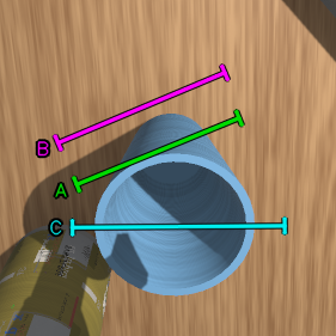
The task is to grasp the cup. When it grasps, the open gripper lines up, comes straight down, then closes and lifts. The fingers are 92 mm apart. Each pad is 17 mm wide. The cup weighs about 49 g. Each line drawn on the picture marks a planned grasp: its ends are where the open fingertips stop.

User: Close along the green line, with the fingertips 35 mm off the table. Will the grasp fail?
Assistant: No.
